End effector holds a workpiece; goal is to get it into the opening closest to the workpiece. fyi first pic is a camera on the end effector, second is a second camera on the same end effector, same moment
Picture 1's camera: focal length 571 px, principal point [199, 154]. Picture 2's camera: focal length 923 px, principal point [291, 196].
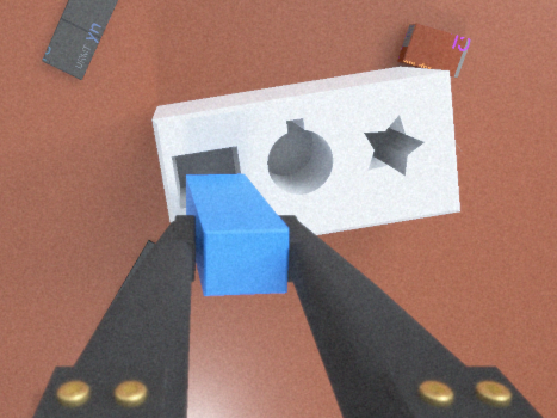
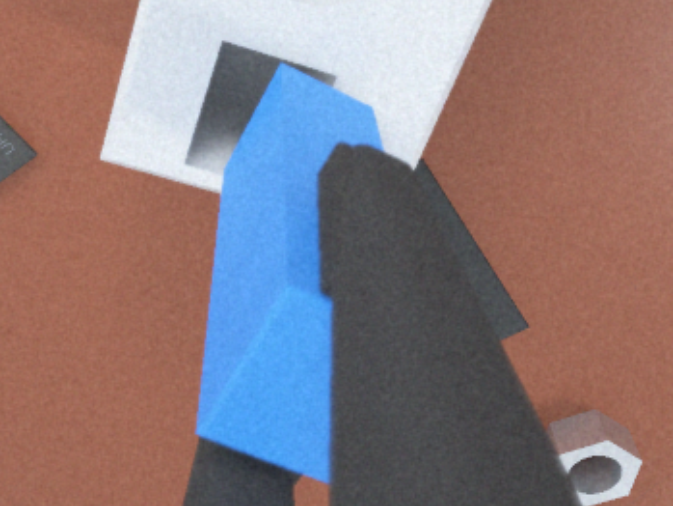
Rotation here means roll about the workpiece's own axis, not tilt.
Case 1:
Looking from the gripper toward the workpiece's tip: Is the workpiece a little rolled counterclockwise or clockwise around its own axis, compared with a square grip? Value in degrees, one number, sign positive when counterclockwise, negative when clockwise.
0
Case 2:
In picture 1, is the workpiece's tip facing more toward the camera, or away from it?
Away
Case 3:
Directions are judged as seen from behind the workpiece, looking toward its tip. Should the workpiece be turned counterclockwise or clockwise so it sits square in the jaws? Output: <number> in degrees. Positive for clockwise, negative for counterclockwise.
0
